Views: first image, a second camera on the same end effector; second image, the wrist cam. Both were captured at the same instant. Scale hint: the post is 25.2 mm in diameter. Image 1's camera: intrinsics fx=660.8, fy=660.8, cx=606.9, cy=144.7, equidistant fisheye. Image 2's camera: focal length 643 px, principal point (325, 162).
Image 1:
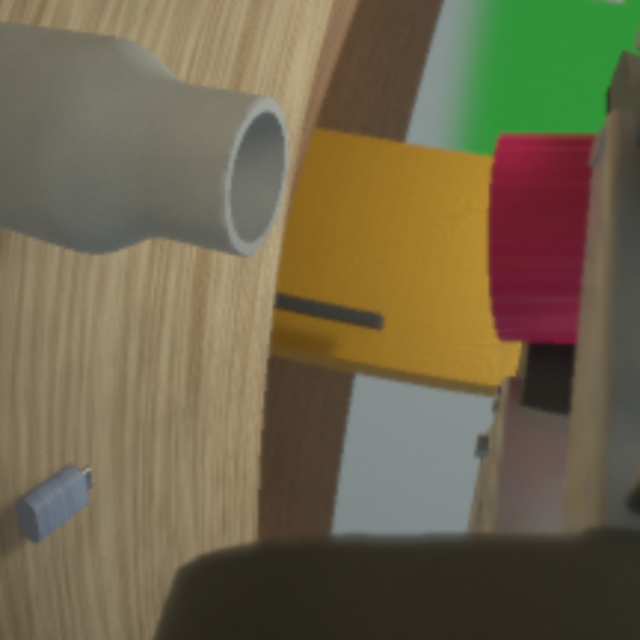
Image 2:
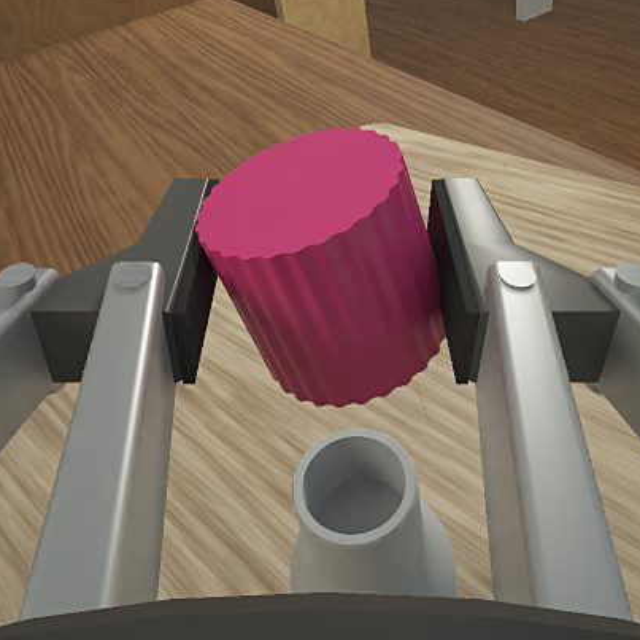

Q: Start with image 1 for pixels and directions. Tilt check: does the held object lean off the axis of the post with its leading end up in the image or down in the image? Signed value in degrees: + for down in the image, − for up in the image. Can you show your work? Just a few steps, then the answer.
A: Leading end at (502, 237)
10 mm back along its center line: (566, 238)
If it were straight, that would be at (566, 247)
The difference has a component of 9.1 px up in the image
At about 6.4 px/mm, that's 9.1 / 6.4 = 1.4 mm
Its tail end leans asin(1.4 / 10) = 8° that way, so its leading end points down in the image
Answer: 8

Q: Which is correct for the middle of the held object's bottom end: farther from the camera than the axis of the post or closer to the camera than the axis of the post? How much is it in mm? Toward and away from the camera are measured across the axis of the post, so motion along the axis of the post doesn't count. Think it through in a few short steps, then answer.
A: Image 1: leading end at (502, 237), post at (259, 177)
Image 2: leading end at (356, 326), post at (353, 482)
Let g be the gap along the axis, d the offset away from image 1's camera, and s the offset downward in image 1
s ≈ 2.7 mm
In image 1 it looks 38.1 mm out along the axis: 0.92 g + 0.39 d - 0.01 s = 38.1
In image 2 it looks 5.9 mm across the axis (right is positive): 0.75 d + 0.66 s = 5.9
Solving: g = 39.1 mm, d = 5.5 mm
Answer: Farther, 5.5 mm

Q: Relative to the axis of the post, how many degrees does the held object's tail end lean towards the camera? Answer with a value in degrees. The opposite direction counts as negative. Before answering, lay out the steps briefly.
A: If it were straight, the held object would be seen about 88° from end-on
It's seen about 83° from end-on
Its tail end leans 88 - 83 = 5° closer to the camera, so its leading end points farther from the camera
Answer: 5

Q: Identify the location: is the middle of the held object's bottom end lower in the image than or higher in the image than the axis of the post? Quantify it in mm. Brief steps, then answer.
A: Leading end at (502, 237), post at (259, 177)
Gap along the axis ≈ 39.1 mm
Pushed straight on, it lands at (269, 196)
Its miss has a component of 17.0 px down in the image
Scale that way ≈ 6.31 px/mm
Offset = 17.0 / 6.31 = 2.7 mm
Answer: Lower, 2.7 mm
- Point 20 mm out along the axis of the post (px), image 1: (379, 199)
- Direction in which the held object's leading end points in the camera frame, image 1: [-1.00, 0.00, -0.03]
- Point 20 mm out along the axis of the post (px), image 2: (339, 415)
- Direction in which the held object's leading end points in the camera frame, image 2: [0.32, 0.82, 0.47]
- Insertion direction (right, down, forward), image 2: [0.15, 0.85, 0.50]
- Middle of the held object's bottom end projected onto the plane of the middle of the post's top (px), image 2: (380, 467)
